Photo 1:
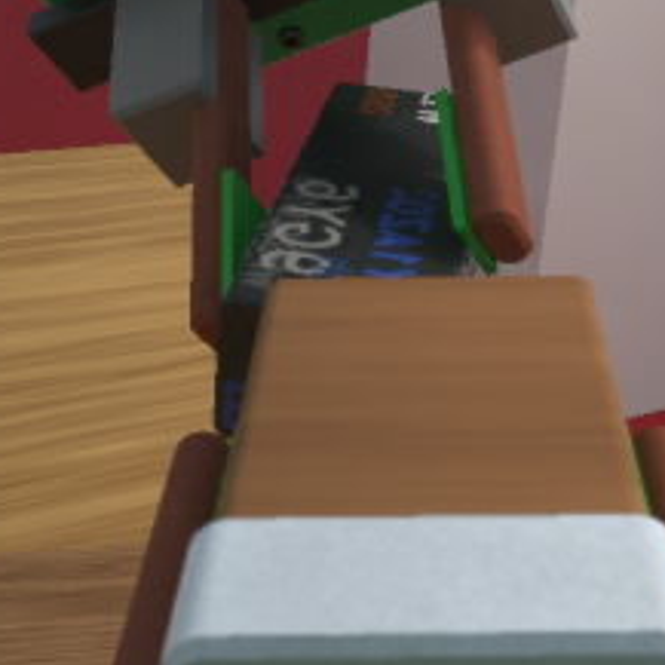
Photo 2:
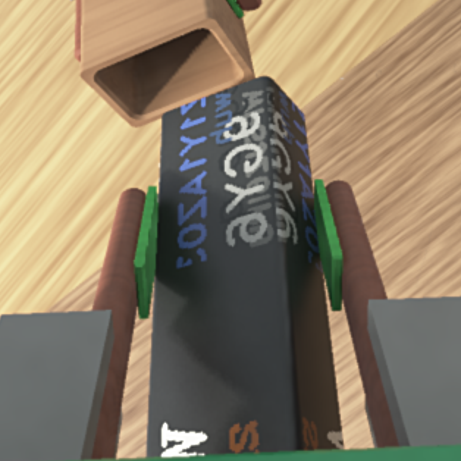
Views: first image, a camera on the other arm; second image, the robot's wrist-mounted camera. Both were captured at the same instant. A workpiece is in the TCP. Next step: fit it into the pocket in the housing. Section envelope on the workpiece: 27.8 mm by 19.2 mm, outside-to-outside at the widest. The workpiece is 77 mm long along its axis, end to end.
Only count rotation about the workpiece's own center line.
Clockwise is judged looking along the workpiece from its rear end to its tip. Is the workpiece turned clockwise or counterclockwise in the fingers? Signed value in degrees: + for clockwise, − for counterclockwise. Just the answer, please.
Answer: -29
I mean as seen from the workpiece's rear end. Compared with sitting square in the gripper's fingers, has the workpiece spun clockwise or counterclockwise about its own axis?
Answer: counterclockwise
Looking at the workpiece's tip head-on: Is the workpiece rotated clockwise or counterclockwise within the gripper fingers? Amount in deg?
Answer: clockwise, 29 degrees
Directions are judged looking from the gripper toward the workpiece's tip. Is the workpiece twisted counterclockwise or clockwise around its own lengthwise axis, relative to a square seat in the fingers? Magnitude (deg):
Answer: counterclockwise, 29 degrees
